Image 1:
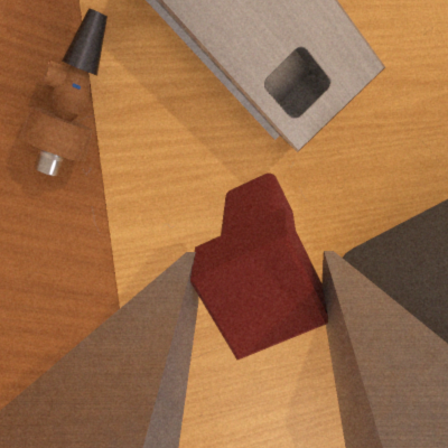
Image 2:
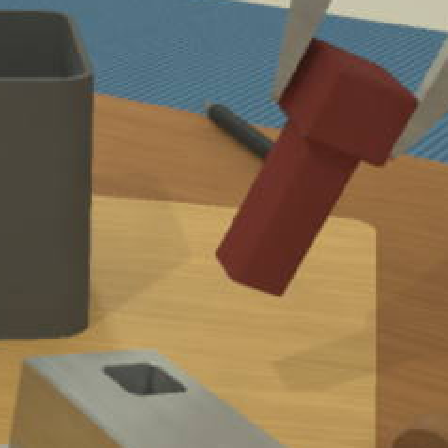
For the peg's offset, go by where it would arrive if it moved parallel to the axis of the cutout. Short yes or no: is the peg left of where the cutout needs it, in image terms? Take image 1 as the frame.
Yes
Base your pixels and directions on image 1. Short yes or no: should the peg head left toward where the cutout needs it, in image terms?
No
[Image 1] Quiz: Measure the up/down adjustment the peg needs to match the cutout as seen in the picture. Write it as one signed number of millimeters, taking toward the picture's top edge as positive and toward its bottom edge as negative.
+28.7 mm
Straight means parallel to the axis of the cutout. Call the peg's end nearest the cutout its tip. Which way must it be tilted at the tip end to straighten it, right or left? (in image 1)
left
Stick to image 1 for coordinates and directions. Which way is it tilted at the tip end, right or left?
right
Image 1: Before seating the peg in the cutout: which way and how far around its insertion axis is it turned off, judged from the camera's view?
clockwise 16°
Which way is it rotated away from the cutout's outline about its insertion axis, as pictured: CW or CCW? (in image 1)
CW
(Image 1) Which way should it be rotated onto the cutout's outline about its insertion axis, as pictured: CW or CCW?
CCW
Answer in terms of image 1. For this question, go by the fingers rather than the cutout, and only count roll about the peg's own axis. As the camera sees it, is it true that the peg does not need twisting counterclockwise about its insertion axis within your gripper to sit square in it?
Yes
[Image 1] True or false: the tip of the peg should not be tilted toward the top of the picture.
False
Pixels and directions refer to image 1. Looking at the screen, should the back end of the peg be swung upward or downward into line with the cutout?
downward
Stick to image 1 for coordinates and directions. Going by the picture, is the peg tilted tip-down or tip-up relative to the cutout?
tip-down
